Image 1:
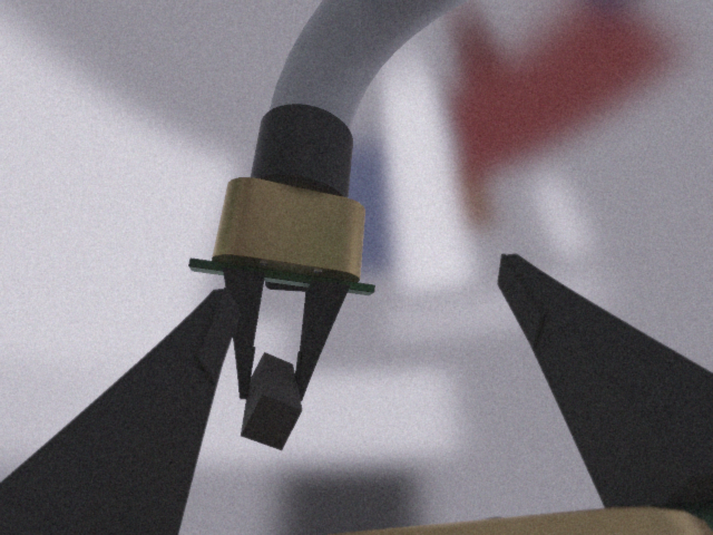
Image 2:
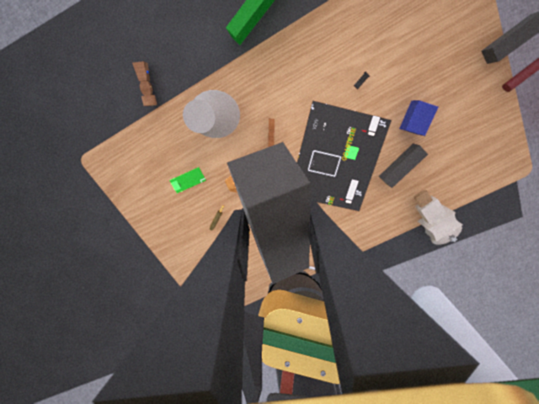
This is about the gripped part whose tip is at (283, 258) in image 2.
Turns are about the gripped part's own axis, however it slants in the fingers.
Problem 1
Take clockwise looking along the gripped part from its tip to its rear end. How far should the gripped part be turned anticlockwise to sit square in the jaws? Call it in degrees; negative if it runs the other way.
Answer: 18
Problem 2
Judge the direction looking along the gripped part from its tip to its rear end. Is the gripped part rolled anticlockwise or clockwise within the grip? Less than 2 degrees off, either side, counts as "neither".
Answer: clockwise
